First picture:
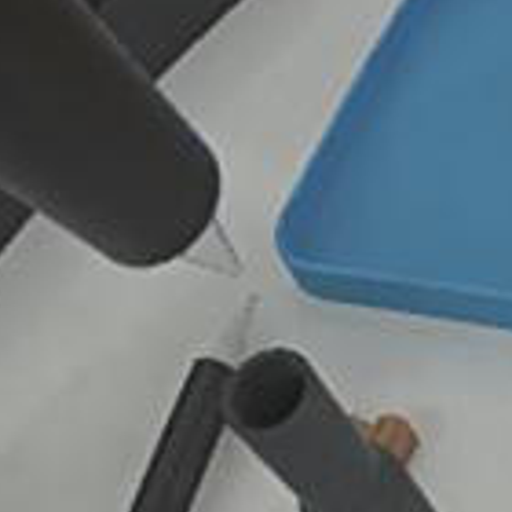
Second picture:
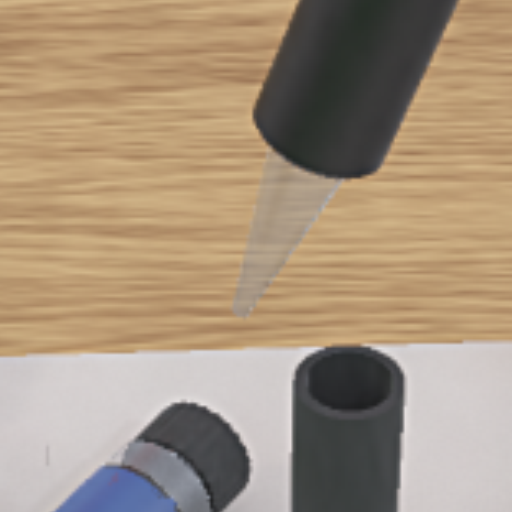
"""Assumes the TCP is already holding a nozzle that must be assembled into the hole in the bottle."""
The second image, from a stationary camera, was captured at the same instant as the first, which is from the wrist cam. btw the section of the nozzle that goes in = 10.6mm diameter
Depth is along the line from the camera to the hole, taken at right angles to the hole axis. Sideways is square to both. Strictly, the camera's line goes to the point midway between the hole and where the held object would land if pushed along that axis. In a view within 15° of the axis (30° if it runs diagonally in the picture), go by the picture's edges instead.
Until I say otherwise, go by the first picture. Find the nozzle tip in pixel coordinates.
[235, 269]
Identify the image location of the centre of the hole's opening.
[267, 392]
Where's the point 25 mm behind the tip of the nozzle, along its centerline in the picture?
[161, 205]
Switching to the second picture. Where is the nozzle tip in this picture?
[239, 312]
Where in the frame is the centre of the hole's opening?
[349, 381]
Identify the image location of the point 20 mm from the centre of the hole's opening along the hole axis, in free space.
[354, 254]
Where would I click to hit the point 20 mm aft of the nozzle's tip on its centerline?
[296, 184]
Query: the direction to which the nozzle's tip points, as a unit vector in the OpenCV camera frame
[-0.36, 0.77, 0.53]
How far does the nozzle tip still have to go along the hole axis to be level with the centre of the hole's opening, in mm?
10.4 mm
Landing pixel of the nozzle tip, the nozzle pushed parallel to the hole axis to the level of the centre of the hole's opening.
[239, 377]
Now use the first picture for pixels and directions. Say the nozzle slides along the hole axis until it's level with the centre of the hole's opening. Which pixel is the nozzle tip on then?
[265, 311]
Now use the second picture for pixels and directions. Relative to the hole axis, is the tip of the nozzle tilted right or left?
Left
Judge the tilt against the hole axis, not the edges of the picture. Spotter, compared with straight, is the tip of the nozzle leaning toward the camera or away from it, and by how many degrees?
Toward the camera, 3°
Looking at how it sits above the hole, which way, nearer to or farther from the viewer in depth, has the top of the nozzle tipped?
Away from the viewer
